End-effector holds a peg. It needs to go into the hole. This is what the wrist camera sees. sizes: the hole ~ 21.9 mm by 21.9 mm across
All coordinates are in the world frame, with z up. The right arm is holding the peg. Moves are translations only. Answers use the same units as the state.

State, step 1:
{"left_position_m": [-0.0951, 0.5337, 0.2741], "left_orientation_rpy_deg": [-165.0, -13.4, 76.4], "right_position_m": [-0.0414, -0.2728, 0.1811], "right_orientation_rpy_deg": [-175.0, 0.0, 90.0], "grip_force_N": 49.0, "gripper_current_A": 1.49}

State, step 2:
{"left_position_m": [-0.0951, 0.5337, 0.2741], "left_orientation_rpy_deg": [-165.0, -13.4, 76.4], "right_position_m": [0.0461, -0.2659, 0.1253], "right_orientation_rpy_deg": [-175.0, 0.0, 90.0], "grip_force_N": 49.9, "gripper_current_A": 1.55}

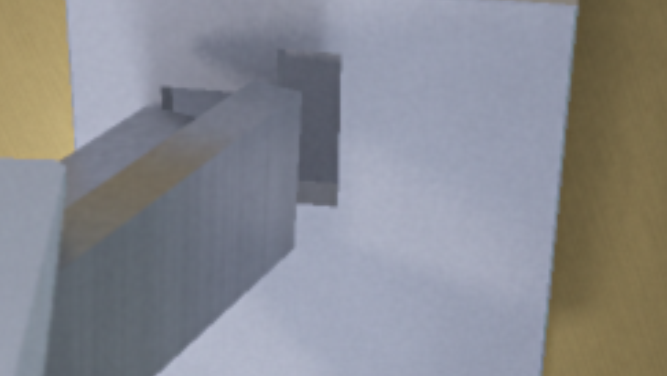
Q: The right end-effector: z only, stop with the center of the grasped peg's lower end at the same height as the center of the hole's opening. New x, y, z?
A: [0.0461, -0.2659, 0.1206]

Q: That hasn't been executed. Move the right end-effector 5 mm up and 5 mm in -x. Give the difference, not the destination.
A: [-0.0050, 0.0000, 0.0050]
